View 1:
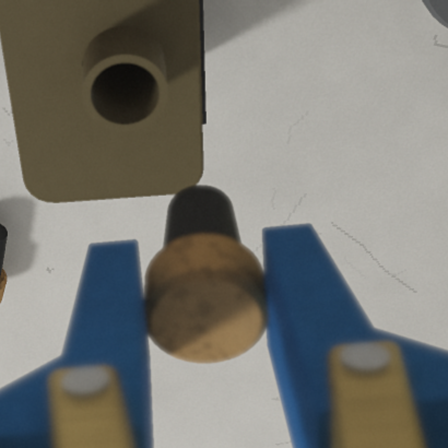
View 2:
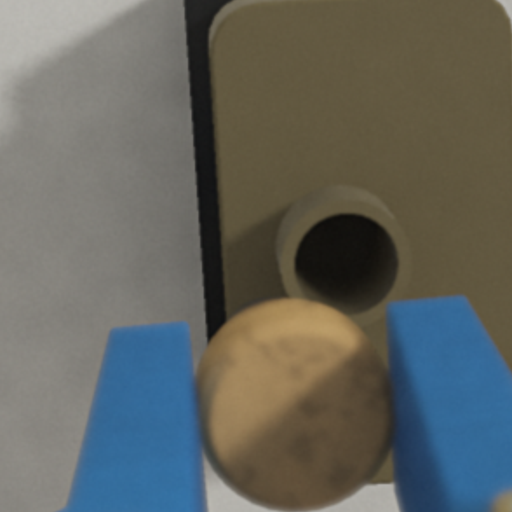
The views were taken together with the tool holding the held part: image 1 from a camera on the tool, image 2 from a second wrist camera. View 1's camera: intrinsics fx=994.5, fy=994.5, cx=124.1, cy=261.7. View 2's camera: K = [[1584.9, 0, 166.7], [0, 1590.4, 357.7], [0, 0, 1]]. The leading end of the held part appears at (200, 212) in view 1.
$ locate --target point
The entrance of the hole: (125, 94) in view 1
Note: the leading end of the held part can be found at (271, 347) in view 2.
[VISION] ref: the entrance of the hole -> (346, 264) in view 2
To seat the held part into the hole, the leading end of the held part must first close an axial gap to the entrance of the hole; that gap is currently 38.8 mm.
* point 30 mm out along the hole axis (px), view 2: (372, 320)
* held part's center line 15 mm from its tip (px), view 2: (286, 388)
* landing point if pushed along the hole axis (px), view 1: (183, 90)
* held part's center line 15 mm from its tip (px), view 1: (203, 274)
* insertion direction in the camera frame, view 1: [-0.02, -0.61, 0.79]
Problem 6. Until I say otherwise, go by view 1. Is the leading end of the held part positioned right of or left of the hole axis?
right
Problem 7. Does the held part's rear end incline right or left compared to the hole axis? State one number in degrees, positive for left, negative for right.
3
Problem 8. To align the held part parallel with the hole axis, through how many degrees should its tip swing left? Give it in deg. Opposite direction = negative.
3
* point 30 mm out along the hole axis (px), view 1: (128, 184)
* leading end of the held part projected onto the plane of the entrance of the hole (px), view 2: (257, 269)
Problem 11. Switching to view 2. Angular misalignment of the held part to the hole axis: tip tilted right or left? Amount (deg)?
3 degrees left
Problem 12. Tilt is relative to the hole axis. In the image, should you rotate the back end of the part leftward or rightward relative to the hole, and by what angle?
Leftward, 3°
